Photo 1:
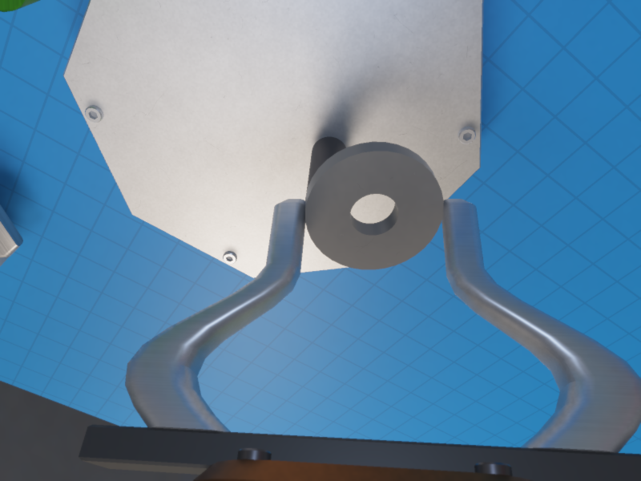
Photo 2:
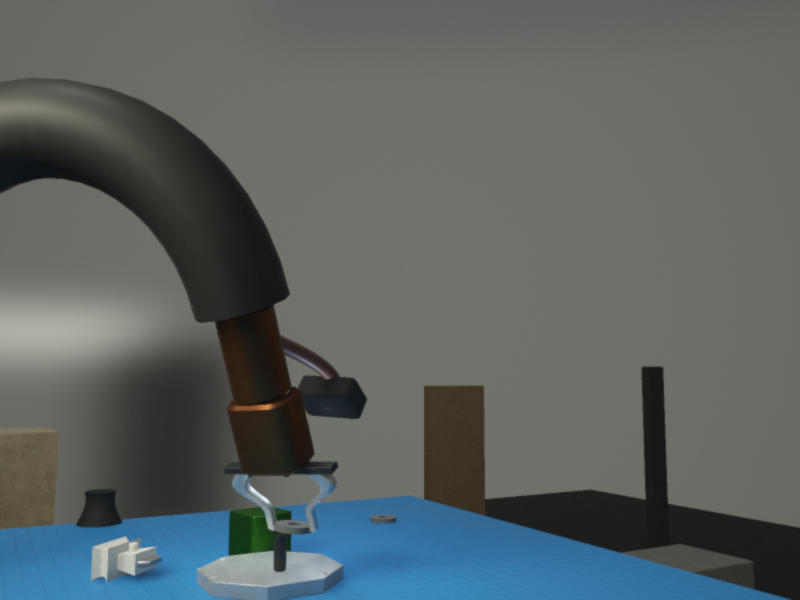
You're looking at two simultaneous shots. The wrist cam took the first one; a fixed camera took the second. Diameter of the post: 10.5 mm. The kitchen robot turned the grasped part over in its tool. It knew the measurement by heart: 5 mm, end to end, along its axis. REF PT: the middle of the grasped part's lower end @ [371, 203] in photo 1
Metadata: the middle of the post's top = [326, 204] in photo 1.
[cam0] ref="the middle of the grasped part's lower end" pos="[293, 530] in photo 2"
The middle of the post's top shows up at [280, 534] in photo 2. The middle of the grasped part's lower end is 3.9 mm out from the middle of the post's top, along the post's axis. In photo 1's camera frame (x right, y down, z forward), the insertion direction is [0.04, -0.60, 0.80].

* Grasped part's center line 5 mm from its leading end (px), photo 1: [374, 214]
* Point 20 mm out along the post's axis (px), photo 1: [322, 254]
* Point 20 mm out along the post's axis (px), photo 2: [280, 510]
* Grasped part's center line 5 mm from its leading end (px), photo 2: [294, 524]
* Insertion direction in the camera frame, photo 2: [0.00, 0.99, -0.11]
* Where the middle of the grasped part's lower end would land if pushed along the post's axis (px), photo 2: [293, 535]
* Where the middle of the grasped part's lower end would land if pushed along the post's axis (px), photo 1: [370, 195]

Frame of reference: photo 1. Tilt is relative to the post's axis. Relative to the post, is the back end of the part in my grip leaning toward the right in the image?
Yes

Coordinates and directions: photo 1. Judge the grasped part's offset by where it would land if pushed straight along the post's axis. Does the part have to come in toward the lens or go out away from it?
out

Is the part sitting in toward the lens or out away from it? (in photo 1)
in

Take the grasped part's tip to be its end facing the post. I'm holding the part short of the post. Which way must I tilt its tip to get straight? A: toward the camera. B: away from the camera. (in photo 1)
A

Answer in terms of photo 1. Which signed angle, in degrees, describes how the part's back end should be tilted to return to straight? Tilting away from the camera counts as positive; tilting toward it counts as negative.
+2°
